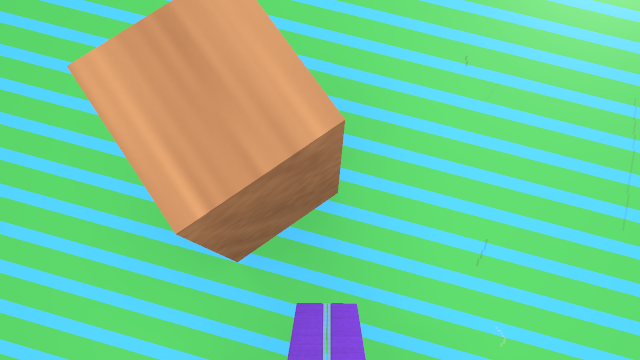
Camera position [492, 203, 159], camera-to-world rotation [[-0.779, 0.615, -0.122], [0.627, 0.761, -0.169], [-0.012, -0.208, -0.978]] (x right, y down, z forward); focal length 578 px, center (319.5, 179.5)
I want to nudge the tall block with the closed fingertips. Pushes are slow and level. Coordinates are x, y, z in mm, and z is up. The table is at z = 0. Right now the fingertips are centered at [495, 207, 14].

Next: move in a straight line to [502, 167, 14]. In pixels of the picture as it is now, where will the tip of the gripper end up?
[207, 211]

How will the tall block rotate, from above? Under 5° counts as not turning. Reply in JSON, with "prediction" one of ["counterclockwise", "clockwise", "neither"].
{"prediction": "clockwise"}

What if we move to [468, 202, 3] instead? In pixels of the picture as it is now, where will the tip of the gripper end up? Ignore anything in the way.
[393, 238]

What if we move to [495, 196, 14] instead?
[299, 284]

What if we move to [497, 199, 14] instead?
[300, 301]
